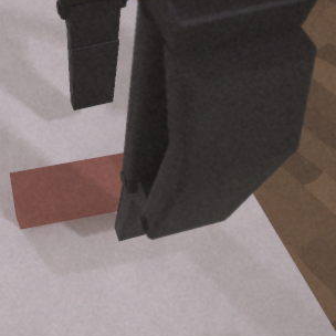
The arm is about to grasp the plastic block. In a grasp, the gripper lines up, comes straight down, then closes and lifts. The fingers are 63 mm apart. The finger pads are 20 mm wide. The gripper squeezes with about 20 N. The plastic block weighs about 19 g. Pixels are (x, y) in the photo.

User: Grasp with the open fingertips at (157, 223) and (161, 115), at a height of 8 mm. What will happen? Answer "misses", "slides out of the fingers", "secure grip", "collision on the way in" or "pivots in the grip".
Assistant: slides out of the fingers
